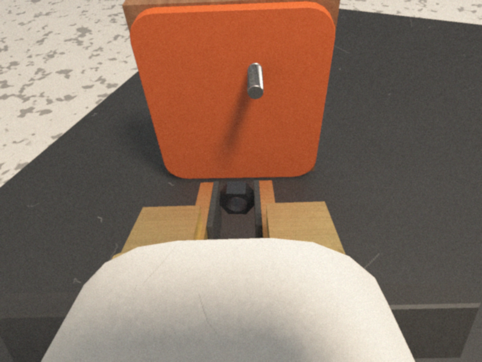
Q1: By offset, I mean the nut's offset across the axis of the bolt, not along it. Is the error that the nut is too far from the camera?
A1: Yes
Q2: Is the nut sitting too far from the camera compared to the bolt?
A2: Yes
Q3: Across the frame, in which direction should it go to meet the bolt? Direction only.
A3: right
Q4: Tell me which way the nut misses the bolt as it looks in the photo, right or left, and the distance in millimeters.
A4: Left, 6 millimeters
